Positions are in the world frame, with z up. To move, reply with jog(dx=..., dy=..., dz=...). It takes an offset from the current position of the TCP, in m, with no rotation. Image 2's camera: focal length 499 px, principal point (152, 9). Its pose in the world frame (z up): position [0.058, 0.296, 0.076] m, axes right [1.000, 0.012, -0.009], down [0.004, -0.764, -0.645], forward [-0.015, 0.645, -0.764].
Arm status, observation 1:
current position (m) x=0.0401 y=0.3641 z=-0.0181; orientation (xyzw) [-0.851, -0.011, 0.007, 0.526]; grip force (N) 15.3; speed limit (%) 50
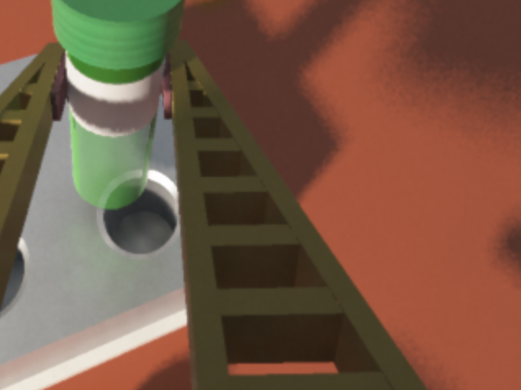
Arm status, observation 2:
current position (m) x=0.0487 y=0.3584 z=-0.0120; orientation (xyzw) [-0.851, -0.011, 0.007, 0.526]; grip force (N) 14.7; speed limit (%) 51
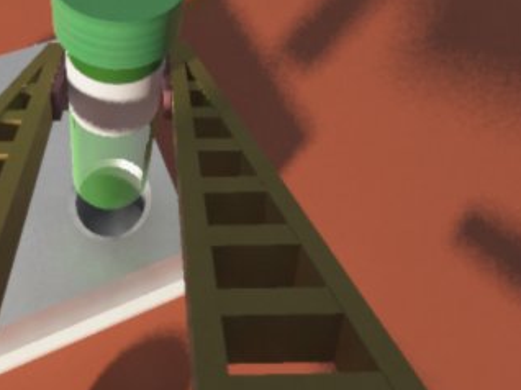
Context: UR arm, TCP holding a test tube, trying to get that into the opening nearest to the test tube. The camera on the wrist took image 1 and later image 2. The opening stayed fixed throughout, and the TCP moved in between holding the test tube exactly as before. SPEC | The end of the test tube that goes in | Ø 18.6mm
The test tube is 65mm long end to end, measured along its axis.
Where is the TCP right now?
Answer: x=0.0487 y=0.3584 z=-0.0120

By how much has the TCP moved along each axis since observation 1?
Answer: x=0.0086 y=-0.0057 z=0.0061

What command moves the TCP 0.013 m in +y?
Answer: jog(dx=0.0000, dy=0.0130, dz=0.0000)

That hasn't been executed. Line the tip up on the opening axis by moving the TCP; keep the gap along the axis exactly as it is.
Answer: jog(dx=-0.0012, dy=-0.0003, dz=0.0000)
